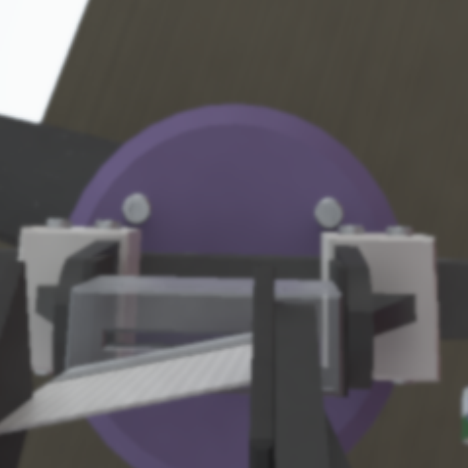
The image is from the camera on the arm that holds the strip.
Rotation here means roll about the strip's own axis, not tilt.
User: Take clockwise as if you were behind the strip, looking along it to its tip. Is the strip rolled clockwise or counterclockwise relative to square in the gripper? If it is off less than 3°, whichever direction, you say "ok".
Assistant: Counterclockwise

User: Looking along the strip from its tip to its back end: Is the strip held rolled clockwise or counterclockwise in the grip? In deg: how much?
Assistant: 12° clockwise

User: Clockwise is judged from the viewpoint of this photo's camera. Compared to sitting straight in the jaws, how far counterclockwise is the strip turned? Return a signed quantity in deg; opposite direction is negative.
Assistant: 12

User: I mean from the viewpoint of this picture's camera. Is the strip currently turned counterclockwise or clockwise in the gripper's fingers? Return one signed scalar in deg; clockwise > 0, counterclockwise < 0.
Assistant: -12
